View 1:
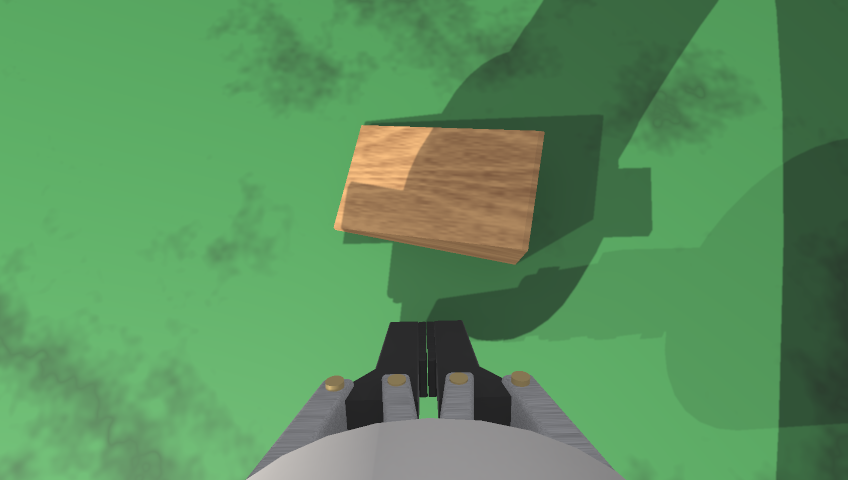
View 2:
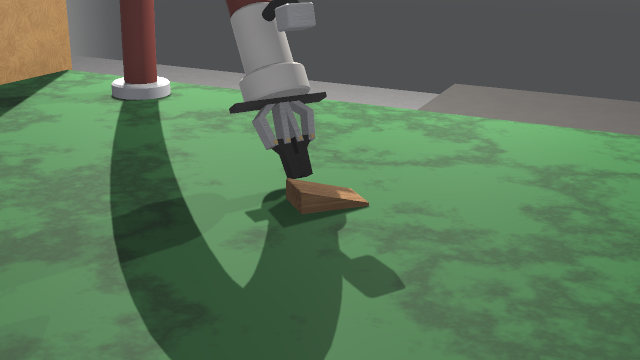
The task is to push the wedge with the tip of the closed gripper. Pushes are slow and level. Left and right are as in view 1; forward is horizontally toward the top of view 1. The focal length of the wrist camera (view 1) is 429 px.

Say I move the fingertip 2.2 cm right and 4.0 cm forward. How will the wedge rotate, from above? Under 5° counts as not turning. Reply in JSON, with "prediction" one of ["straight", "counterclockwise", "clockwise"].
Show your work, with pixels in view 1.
The push goes from (426, 338) to (487, 224).
In view 1, it goes mostly up.
The center of mass is at (458, 190).
The push's line passes right of the center of mass.
Pushing up, right of the center of mass, turns it counterclockwise.
Answer: {"prediction": "counterclockwise"}

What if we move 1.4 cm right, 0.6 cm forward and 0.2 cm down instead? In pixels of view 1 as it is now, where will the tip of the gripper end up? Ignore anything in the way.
(467, 321)

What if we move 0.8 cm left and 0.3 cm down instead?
(402, 338)
